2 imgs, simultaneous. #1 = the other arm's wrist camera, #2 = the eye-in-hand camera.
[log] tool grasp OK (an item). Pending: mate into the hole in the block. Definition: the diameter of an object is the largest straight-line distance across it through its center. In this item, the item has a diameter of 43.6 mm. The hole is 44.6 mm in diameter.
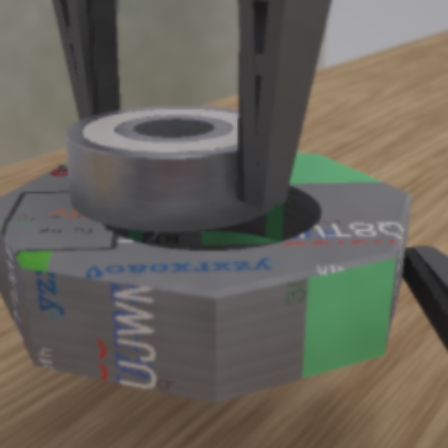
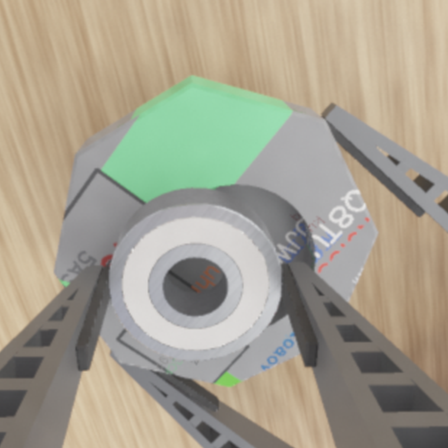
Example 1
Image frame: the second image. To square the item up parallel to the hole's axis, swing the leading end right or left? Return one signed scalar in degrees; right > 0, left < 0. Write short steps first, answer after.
Leading end at (195, 265)
10 mm back along its center line: (195, 280)
If it were straight, that would be at (195, 280)
The difference has a component of 0.1 px left
At about 3.9 px/mm, that's 0.1 / 3.9 = 0.0 mm
Its back end leans asin(0.0 / 10) = 0° that way
=> 0

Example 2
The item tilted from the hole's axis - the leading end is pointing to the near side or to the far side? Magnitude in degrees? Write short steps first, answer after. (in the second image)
If it were straight, the item would be seen about 24° from end-on
It's seen about 23° from end-on
Its back end leans 24 - 23 = 1° to the near side, so its leading end points to the far side
=> Far side, 1 degree

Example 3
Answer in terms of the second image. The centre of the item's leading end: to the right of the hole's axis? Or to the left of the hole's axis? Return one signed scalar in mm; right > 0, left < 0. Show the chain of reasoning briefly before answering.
Leading end at (195, 265), hole at (233, 263)
Gap along the axis ≈ 0.2 mm
Pushed straight in, it lands at (195, 265)
Its miss has a component of 38.5 px left
Scale that way ≈ 3.67 px/mm
Offset = 38.5 / 3.67 = 10.5 mm
=> -10.5
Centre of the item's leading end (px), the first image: (175, 193)
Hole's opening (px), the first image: (209, 207)
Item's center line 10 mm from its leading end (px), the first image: (174, 146)
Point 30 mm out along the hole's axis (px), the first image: (208, 51)
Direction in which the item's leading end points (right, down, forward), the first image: [0.01, 0.91, 0.40]
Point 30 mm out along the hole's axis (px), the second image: (243, 316)
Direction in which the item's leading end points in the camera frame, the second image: [0.01, -0.42, 0.91]
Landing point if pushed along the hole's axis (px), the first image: (175, 194)
